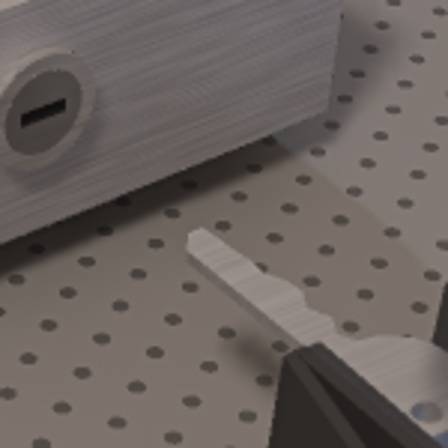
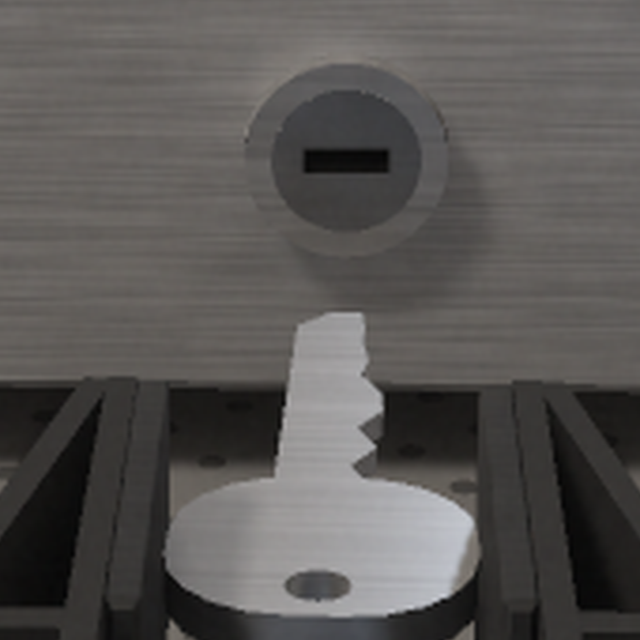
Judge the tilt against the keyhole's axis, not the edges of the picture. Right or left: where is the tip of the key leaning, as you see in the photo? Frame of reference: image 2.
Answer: right
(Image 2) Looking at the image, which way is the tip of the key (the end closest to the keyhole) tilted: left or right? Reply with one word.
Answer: right
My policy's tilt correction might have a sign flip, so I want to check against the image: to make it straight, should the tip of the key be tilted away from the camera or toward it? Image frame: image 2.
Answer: The tip should be tilted toward the camera.
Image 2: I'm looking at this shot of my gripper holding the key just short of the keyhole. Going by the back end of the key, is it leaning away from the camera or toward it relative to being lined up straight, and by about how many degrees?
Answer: Toward the camera, 3°
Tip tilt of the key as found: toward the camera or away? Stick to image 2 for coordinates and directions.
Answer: As found, the tip is tilted 3° away from the camera.
